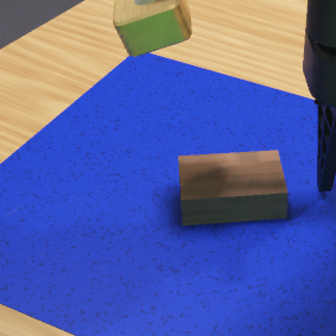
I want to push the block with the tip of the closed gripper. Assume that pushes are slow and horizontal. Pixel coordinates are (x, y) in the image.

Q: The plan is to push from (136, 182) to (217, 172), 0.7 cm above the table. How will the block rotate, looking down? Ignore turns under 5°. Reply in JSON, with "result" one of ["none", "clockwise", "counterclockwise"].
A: {"result": "clockwise"}
